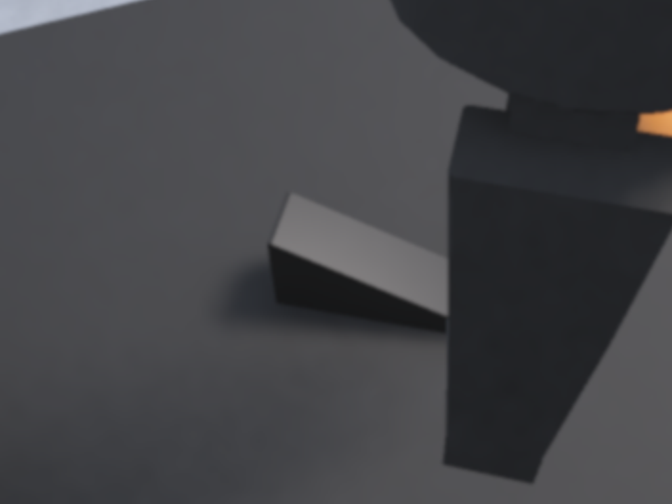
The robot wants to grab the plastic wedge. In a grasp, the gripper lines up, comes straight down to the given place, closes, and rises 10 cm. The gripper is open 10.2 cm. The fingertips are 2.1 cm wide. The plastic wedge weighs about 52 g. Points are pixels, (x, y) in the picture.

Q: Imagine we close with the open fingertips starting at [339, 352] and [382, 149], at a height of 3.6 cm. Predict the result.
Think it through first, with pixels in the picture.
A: Way in: clear.
Between the pads: nothing. They close 0.4 cm short of it.
Answer: The fingers miss it, and close on air.
